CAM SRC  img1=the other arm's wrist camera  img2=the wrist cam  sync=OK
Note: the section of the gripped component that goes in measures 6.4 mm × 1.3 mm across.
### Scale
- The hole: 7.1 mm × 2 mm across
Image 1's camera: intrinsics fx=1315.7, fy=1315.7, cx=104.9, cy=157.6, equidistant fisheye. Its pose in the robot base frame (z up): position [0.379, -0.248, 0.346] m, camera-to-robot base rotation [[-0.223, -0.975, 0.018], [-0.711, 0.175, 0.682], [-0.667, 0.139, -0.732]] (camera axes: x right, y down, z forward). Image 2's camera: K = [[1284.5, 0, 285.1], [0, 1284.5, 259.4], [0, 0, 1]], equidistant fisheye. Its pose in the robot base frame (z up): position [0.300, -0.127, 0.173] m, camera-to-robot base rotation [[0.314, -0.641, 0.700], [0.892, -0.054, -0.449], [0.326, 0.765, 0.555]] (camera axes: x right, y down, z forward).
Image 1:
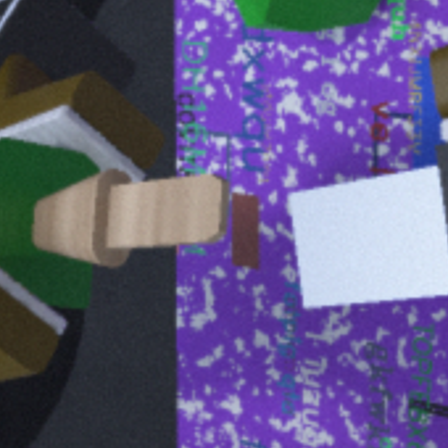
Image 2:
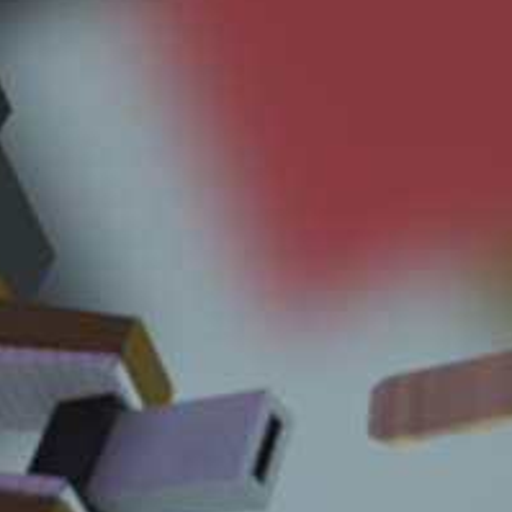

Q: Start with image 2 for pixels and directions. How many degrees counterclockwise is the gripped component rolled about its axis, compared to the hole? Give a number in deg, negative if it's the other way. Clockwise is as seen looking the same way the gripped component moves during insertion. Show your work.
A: Across its tip, its midline runs from (370, 438) to (373, 391)
Matched to the hole, that would run from (367, 435) to (376, 394)
So it's rolled about 12° counterclockwise
Final answer: +12
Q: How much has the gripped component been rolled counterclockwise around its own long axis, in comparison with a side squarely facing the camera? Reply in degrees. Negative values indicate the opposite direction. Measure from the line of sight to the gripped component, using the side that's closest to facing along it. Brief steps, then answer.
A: Across its tip, its midline runs from (370, 438) to (373, 391)
Square to the camera, that would run from (376, 440) to (366, 389)
So it's rolled about 30° clockwise
Final answer: -30
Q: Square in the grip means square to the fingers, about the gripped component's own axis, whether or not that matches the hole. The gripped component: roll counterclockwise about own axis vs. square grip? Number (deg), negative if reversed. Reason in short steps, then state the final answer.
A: Across its tip, its midline runs from (370, 438) to (373, 391)
Square in the fingers, that would run from (376, 440) to (366, 389)
So it's rolled about 29° clockwise
Final answer: -29
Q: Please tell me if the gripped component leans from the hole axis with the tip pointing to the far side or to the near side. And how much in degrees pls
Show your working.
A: If it were straight, the gripped component would be seen about 59° from end-on
It's seen about 62° from end-on
Its back end leans 62 - 59 = 3° to the far side, so its tip points to the near side
Final answer: near side, 3°
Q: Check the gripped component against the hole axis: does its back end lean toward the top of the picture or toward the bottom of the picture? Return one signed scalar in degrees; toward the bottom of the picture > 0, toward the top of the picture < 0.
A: -2
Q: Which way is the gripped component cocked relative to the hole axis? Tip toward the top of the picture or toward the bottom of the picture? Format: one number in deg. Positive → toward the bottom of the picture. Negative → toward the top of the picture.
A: +2
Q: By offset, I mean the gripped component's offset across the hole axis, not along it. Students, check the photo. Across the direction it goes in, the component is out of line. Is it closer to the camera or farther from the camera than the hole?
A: Farther
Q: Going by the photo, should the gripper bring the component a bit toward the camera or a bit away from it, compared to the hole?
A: A bit toward the camera, 5.6 mm.
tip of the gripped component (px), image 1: (224, 207)
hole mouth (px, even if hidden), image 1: (316, 248)
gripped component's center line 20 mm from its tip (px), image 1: (98, 219)
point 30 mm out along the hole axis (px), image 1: (120, 274)
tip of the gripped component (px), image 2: (371, 414)
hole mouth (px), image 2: (267, 448)
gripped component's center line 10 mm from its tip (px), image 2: (470, 394)
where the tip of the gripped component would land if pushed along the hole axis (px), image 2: (299, 425)
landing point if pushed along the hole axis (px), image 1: (283, 196)
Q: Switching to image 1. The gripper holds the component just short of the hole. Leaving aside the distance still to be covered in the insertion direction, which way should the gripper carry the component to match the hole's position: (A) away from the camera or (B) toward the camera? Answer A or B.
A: A
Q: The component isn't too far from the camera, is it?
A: No, it isn't.
